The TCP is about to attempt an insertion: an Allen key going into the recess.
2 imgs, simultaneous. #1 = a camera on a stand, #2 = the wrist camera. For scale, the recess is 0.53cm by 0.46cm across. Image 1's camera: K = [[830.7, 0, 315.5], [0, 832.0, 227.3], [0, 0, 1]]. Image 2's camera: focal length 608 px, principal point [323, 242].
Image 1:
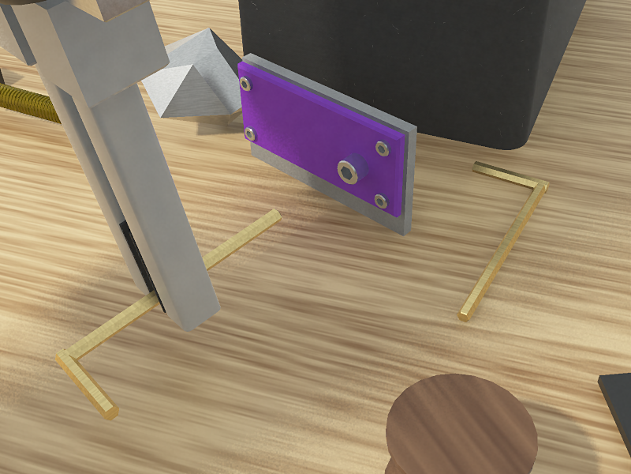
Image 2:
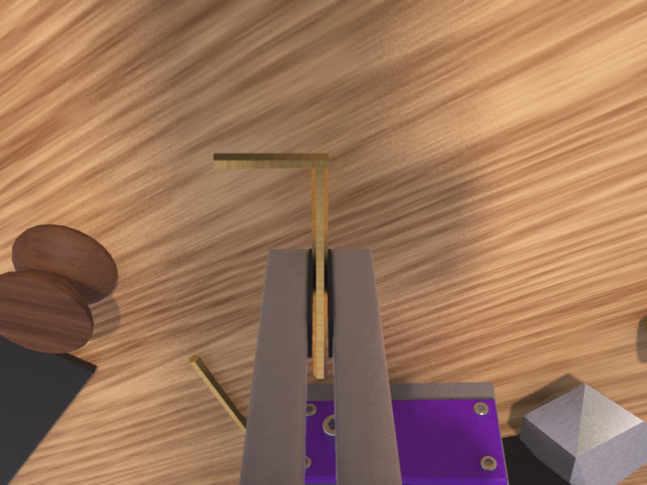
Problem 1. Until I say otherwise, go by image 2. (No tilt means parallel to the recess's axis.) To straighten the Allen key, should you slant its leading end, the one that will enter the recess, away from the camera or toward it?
away
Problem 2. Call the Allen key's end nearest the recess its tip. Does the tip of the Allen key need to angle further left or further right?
Further right
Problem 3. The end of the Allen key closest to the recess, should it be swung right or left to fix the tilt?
It should be swung right.
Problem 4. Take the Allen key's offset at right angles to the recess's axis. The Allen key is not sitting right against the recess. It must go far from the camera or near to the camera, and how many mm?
Far from the camera, by 3.0 mm.
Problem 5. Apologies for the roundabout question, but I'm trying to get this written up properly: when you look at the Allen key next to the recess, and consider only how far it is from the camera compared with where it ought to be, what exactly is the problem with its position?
It's too close to the camera
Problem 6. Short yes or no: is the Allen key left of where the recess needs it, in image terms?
Yes
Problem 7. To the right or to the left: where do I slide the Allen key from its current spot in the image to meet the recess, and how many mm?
To the right, 1.3 mm
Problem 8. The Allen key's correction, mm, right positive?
1.3 mm
